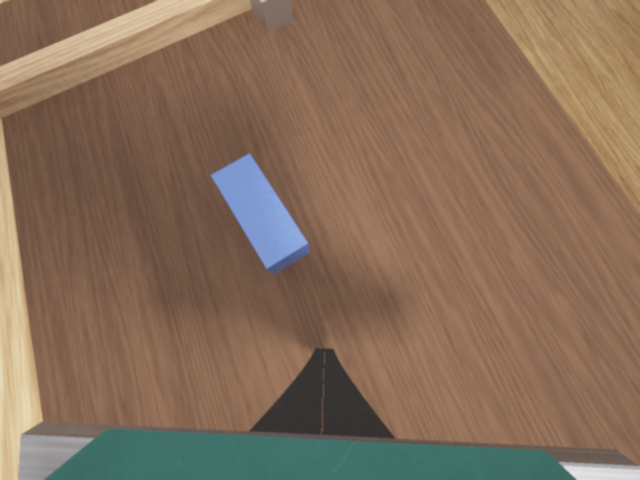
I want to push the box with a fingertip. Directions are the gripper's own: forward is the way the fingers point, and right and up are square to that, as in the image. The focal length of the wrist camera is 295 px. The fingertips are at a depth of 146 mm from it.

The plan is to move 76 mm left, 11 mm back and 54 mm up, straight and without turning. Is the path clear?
Yes
